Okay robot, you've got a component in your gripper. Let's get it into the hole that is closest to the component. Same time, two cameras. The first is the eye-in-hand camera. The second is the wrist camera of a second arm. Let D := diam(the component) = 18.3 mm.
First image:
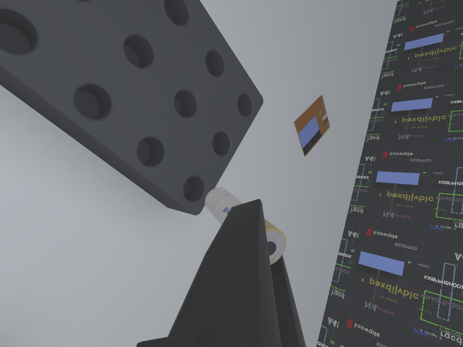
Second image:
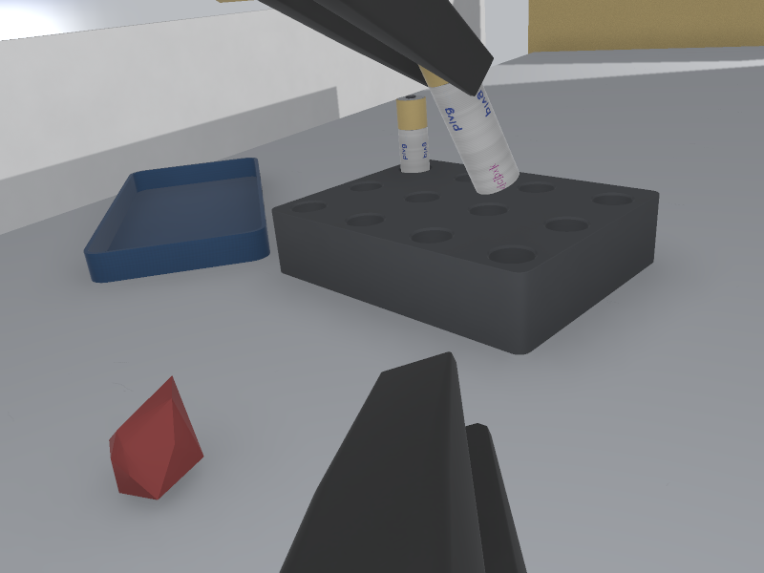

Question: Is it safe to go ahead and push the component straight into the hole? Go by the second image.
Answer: No. Tilt the component's back end 20.3° to the right and 11.2° away from the viewer, pivoting on its tip. Move the component 0.0055 m to the right and 0.0042 m away from the viewer. Then guide it straight in.
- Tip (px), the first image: (218, 200)
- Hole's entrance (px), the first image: (194, 189)
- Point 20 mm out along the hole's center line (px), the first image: (212, 191)
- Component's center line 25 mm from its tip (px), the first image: (233, 214)
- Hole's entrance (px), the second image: (511, 253)
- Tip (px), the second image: (497, 181)
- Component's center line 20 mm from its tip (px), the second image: (478, 138)
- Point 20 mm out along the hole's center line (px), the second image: (511, 208)
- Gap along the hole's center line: 0.0326 m
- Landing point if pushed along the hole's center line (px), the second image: (498, 257)
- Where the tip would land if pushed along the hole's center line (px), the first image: (188, 194)
